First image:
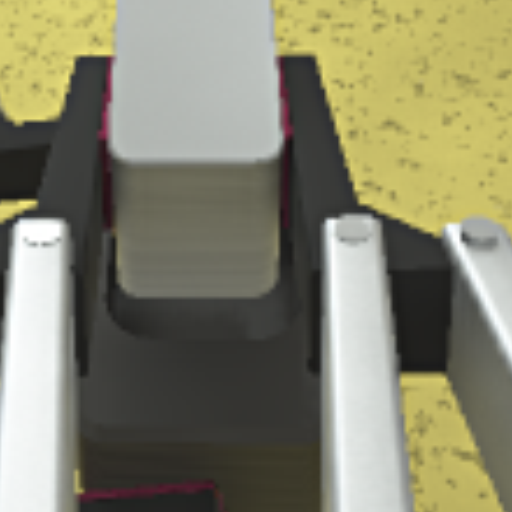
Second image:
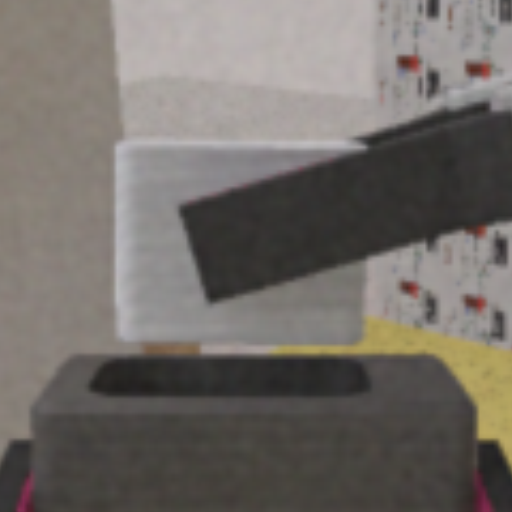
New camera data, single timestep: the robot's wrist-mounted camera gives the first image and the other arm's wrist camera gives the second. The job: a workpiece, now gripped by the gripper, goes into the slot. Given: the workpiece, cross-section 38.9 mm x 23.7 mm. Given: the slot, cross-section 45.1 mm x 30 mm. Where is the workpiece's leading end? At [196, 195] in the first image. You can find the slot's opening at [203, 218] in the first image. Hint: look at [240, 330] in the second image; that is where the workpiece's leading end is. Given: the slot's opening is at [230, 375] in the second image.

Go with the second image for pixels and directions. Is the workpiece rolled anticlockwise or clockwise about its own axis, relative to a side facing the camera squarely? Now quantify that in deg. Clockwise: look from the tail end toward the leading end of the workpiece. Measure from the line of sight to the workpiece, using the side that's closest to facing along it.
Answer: 1 degree anticlockwise

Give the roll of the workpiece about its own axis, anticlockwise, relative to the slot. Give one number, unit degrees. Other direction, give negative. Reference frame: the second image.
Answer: 1

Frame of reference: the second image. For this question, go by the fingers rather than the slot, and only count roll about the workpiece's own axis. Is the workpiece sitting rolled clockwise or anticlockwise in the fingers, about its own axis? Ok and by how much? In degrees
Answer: 0 degrees

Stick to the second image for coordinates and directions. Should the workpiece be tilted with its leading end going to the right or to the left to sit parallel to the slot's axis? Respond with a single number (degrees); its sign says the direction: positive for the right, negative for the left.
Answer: 1

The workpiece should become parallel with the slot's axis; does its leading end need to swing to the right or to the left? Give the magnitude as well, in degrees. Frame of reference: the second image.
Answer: 1 degree right

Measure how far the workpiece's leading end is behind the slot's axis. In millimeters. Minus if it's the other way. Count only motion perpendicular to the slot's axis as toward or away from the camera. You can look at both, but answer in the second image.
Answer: -1.1

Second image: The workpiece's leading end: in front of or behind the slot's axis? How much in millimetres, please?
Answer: 1.1 mm in front

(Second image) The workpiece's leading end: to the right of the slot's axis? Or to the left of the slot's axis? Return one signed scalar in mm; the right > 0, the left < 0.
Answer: 1.6

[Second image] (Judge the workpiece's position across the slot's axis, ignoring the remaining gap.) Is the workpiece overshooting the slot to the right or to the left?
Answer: right
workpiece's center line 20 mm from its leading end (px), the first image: [195, 107]
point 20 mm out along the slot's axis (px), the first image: [203, 134]
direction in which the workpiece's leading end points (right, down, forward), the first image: [0.01, 0.78, 0.62]
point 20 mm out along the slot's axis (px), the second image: [230, 254]
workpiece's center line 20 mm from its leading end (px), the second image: [241, 207]
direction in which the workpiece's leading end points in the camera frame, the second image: [-0.01, 0.99, 0.16]
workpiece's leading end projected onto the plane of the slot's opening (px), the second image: [240, 376]
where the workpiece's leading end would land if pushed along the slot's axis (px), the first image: [197, 226]
